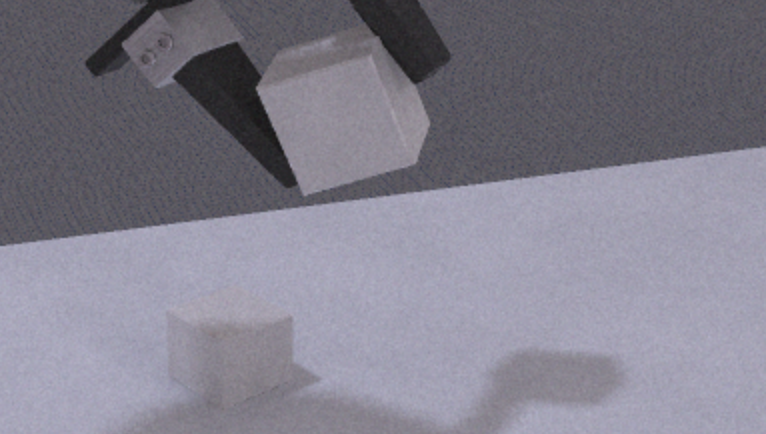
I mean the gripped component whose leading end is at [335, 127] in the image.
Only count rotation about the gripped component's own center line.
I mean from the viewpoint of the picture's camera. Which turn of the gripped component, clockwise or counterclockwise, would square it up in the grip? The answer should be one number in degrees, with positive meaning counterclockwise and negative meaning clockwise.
23

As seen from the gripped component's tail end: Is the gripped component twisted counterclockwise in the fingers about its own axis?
Yes

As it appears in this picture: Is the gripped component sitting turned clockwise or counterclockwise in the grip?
Clockwise
